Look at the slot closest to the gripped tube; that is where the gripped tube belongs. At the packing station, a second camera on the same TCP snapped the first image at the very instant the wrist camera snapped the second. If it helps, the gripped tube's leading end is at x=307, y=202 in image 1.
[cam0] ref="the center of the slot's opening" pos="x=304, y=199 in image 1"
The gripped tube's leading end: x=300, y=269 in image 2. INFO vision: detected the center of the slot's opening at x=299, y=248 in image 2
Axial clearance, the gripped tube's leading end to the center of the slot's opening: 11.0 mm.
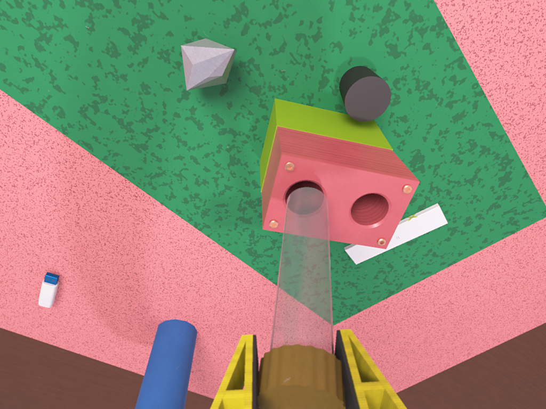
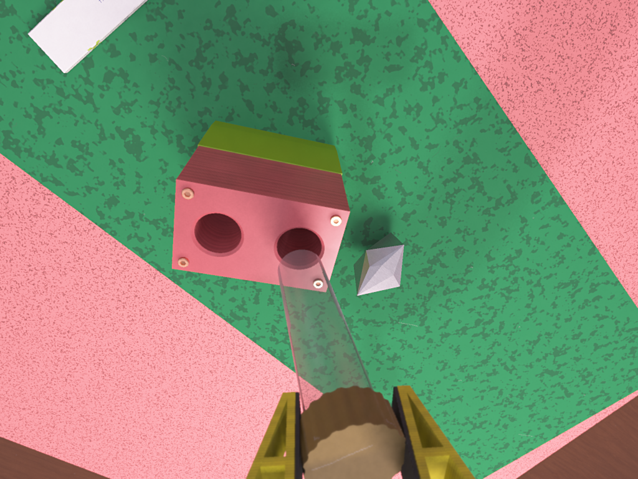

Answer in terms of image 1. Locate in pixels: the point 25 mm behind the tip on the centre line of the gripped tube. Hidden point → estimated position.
x=306, y=234
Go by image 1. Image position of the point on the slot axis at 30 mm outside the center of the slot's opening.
x=312, y=230
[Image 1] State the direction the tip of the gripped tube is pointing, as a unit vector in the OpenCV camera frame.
[0.10, -0.61, 0.79]
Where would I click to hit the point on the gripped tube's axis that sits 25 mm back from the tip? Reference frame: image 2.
x=308, y=298
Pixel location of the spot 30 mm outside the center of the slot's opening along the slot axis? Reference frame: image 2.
x=299, y=286
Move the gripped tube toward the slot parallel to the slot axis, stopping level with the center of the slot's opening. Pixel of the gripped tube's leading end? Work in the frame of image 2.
x=300, y=256
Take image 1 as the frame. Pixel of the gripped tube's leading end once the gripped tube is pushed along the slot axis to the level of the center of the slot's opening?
x=304, y=192
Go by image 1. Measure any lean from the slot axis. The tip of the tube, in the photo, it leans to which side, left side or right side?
right
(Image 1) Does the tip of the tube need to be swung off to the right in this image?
No.
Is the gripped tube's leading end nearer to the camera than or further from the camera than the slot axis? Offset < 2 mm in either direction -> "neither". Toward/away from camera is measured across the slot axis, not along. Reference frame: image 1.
nearer
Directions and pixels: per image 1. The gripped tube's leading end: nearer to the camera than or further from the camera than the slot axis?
nearer
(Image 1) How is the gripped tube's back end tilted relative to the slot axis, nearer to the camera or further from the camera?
further
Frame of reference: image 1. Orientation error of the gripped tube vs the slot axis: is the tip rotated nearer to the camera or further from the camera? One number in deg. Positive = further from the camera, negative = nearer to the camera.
-4
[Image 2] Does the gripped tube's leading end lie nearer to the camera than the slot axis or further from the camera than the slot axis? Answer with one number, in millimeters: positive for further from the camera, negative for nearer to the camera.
+4.4
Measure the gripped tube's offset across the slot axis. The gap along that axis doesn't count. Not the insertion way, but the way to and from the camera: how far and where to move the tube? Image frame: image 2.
4.4 mm closer to the camera
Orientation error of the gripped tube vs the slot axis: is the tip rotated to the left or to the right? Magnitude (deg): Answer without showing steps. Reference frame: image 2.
8° left
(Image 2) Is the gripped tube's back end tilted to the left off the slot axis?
no
